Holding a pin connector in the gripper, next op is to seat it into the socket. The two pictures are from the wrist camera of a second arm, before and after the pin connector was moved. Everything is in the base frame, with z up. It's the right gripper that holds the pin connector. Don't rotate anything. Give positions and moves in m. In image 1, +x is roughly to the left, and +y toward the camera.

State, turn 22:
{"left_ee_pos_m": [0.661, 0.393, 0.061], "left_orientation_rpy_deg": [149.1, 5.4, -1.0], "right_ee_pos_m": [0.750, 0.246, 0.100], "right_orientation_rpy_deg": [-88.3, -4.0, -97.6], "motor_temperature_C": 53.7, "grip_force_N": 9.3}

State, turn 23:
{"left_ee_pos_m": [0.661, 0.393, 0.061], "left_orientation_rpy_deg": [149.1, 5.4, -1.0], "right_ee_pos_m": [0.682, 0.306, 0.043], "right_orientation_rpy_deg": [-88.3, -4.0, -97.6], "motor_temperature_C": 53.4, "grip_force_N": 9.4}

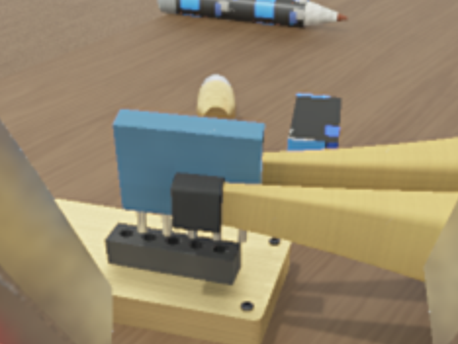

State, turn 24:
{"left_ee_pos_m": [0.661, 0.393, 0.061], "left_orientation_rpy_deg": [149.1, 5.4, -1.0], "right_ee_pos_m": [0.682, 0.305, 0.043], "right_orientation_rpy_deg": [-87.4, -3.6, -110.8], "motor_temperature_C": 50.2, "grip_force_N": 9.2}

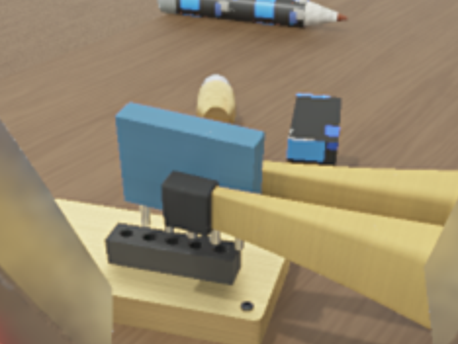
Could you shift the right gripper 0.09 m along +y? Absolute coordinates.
[0.682, 0.395, 0.043]

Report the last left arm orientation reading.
[149.1, 5.4, -1.0]
